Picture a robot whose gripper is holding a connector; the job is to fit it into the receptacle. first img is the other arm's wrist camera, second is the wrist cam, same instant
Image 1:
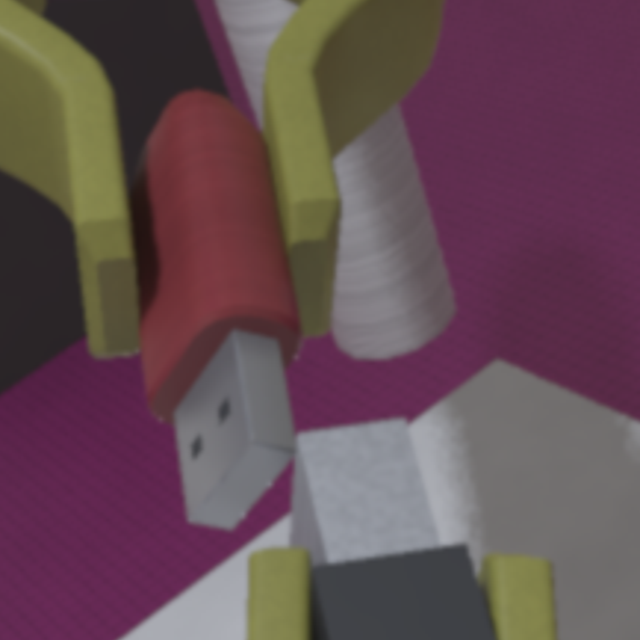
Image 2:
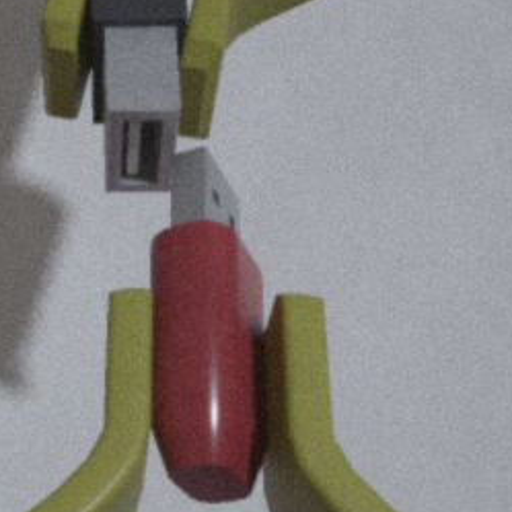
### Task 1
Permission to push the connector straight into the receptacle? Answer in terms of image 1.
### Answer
Not yet. Swing the connector's back end 2.9 deg to the left, pivoting on its tip. Twist it 27.1 deg clockwise, as seen from its back end. Shift the connector 8 mm to the right and 1 mm nearer to the camera. Then guide it straight in.

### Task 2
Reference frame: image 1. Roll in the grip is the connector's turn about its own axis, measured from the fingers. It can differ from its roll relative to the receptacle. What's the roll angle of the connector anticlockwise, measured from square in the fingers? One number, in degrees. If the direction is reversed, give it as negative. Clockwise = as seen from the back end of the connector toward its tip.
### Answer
27.1

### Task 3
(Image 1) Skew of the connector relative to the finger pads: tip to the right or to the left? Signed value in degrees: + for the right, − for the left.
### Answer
0.0
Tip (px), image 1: [241, 488]
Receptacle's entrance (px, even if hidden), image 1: [342, 482]
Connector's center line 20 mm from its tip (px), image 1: [213, 306]
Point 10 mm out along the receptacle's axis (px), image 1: [318, 386]
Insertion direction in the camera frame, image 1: [0.17, 0.88, -0.44]
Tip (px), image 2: [206, 177]
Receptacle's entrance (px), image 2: [141, 153]
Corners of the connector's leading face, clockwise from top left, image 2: [170, 153], [205, 143], [239, 199], [206, 208]
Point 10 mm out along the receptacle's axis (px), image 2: [144, 219]
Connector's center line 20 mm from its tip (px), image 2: [208, 315]
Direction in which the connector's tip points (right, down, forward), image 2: [0.04, -0.89, 0.45]
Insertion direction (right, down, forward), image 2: [-0.01, -0.89, 0.46]
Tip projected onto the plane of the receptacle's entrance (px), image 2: [205, 163]
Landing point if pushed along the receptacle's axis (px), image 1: [246, 510]

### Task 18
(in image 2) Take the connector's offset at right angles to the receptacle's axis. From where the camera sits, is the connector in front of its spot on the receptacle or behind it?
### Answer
behind

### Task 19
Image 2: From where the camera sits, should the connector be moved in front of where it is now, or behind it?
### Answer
in front
